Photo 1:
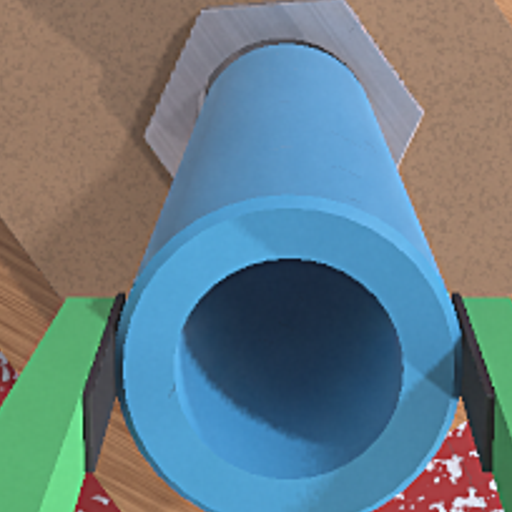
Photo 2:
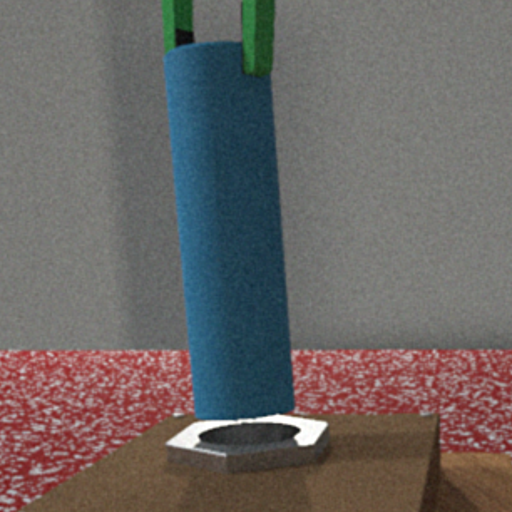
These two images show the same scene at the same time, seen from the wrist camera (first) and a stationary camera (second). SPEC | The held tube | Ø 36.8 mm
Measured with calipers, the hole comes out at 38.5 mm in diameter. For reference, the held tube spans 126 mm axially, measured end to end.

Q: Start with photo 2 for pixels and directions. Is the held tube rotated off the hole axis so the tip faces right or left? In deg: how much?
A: 1.3° right
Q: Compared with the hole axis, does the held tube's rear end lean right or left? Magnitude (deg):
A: 1.3° left
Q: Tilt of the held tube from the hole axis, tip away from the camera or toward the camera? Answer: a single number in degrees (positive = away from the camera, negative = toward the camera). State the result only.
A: -1.2
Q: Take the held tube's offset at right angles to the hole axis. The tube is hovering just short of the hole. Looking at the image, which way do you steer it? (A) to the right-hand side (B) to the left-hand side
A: A
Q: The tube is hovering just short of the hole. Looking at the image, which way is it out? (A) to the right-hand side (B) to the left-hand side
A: B
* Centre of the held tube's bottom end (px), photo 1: (286, 130)
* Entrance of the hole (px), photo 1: (282, 125)
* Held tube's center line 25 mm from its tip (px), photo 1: (286, 156)
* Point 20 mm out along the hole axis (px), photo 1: (279, 145)
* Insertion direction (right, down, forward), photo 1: [0.03, -0.11, 0.99]
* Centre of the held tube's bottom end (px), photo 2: (245, 410)
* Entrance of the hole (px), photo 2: (249, 432)
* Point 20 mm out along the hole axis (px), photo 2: (246, 378)
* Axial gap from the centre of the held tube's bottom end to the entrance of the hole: 8 mm
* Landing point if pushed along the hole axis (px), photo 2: (246, 432)
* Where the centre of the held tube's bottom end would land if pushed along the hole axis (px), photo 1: (287, 122)
